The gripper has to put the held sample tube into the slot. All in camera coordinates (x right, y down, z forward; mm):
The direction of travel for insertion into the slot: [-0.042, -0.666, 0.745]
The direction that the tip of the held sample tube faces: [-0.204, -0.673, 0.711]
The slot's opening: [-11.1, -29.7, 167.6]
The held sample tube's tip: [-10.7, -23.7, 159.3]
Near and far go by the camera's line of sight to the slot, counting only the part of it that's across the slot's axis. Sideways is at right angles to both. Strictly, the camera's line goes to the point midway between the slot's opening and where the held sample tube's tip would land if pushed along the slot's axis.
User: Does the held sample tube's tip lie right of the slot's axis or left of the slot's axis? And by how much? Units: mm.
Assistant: Left, 0.1 mm
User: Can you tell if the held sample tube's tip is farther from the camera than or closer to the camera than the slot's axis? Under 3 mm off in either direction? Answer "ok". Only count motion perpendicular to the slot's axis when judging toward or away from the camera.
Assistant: ok
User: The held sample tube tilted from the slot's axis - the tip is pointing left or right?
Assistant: Left
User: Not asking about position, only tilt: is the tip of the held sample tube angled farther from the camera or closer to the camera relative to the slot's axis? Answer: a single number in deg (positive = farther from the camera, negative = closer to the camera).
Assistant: -1
